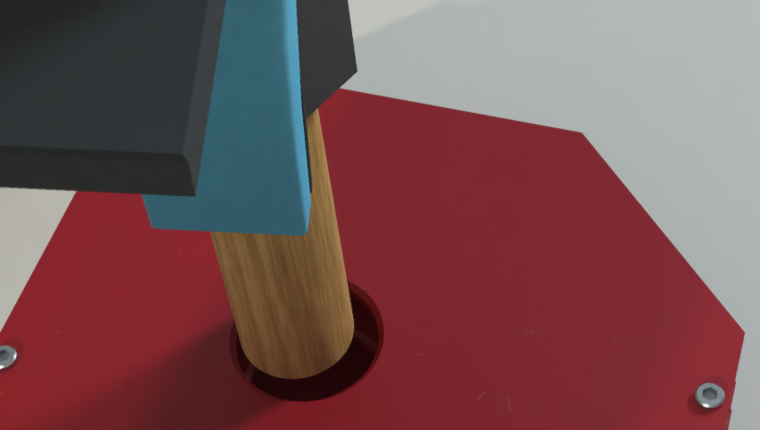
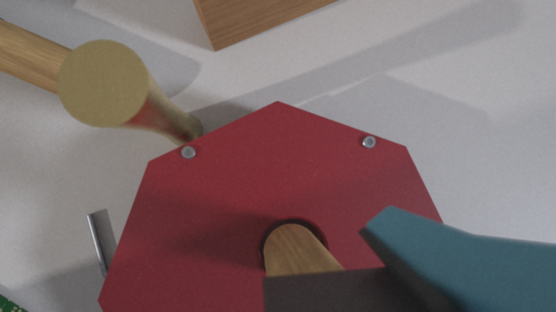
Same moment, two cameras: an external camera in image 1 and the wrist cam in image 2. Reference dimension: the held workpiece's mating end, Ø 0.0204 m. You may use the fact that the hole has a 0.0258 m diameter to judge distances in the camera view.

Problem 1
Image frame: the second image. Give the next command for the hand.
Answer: It's lined up and straight, so guide it straight in.
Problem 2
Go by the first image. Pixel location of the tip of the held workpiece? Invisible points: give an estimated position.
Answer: [298, 335]
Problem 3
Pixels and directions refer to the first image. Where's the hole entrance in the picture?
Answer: [306, 336]
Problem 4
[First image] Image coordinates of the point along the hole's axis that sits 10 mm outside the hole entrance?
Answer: [299, 304]
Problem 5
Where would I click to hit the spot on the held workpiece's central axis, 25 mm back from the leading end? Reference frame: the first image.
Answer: [280, 253]
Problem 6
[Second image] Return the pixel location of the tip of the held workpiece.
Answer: [290, 249]
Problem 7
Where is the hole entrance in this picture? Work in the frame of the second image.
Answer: [292, 252]
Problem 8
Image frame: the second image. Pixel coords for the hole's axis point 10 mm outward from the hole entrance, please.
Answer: [296, 259]
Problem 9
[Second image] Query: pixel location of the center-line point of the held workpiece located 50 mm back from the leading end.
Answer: [314, 301]
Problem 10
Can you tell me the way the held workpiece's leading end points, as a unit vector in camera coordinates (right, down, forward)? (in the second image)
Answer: [-0.07, 0.04, 1.00]
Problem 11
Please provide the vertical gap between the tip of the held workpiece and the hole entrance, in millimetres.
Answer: 0.2 mm
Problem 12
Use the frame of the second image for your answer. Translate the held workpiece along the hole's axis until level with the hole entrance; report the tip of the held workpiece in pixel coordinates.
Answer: [290, 249]
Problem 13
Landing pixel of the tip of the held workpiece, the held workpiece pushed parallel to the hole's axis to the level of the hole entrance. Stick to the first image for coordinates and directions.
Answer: [298, 336]
